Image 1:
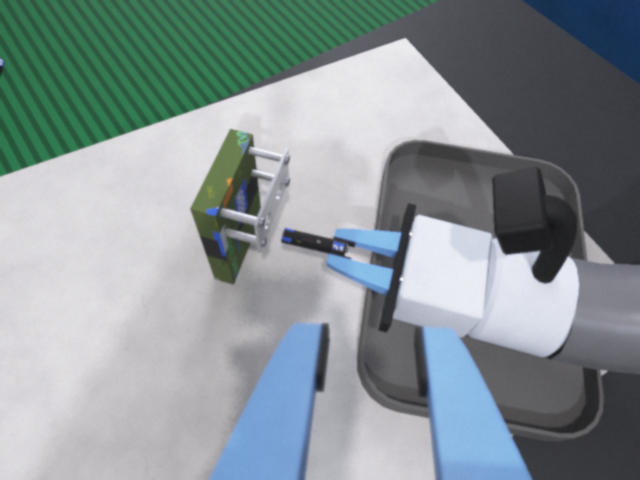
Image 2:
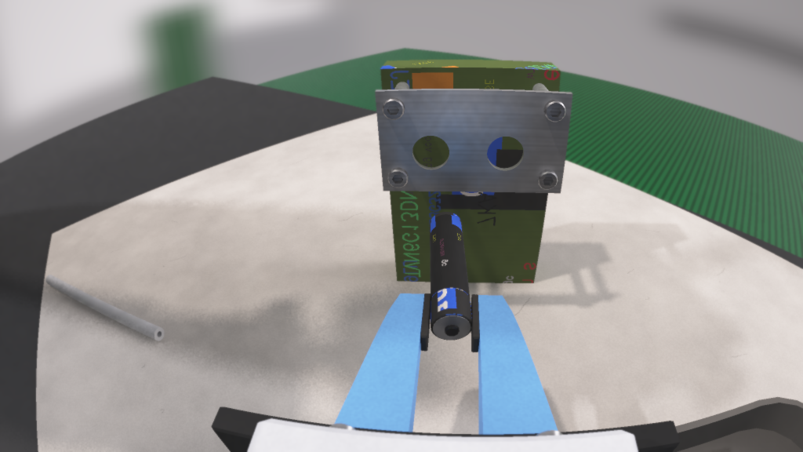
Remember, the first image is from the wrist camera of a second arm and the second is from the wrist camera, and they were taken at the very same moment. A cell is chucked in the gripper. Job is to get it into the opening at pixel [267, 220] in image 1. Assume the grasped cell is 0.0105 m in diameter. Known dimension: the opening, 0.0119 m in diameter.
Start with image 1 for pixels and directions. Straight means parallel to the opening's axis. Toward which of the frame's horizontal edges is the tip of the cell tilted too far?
Toward the bottom edge

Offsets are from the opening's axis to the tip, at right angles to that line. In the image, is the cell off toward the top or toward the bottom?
Bottom

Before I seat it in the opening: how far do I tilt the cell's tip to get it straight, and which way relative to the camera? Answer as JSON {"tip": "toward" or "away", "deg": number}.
{"tip": "away", "deg": 4}

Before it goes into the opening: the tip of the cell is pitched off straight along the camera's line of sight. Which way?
Toward the lens

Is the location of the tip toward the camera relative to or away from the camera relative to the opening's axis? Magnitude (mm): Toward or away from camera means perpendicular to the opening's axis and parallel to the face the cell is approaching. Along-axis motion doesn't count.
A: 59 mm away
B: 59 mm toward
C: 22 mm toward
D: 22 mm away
D

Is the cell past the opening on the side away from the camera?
Yes
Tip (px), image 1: (282, 235)
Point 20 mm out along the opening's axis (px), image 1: (298, 228)
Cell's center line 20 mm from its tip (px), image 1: (311, 241)
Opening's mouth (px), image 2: (430, 153)
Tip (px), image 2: (445, 224)
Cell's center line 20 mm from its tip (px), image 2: (448, 264)
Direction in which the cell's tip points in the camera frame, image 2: [0.04, -0.58, 0.81]
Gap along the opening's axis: 8 mm
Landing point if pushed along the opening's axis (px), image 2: (446, 211)
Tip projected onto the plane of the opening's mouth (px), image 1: (271, 232)
